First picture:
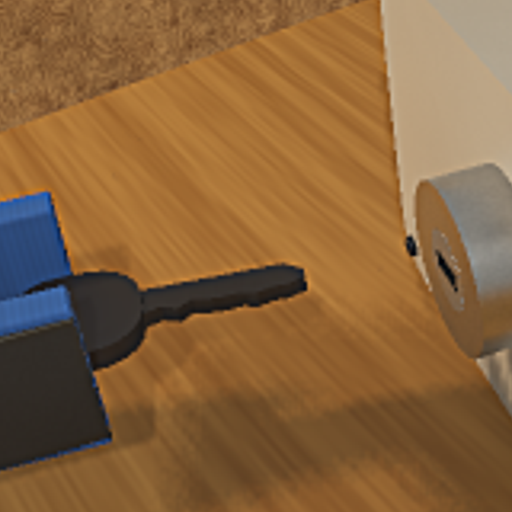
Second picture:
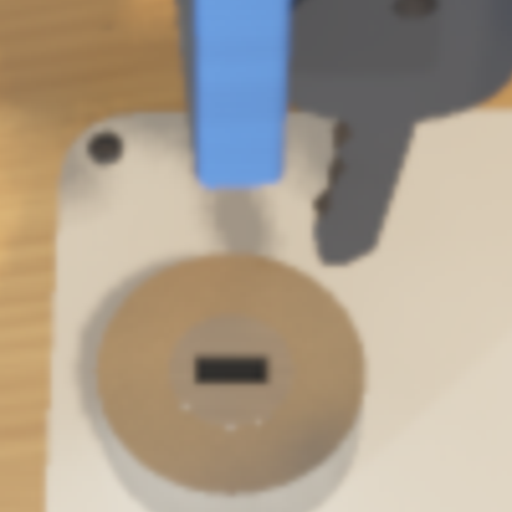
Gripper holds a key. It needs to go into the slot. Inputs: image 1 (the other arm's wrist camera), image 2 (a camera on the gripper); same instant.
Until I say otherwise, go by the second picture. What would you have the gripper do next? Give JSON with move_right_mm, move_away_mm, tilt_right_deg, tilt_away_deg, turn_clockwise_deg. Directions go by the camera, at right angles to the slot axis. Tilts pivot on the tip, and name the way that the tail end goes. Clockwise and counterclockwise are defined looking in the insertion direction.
{"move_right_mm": -10.1, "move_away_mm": -2.6, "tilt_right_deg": -7, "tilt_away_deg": 0, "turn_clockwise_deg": 3}
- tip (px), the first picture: (305, 279)
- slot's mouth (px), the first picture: (447, 270)
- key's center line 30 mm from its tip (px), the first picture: (123, 313)
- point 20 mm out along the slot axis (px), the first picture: (326, 304)
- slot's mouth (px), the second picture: (231, 369)
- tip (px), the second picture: (332, 254)
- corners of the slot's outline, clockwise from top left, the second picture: (193, 355), (269, 355), (269, 383), (193, 384)
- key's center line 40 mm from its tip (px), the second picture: (403, 20)
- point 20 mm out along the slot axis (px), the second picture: (232, 275)
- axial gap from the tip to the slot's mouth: 20.8 mm
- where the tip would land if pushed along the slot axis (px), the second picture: (324, 352)
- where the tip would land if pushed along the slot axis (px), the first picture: (425, 245)

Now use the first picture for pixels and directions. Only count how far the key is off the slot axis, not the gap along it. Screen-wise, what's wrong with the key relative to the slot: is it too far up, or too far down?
It's too far up on the screen.

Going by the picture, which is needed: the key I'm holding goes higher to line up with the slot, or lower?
lower
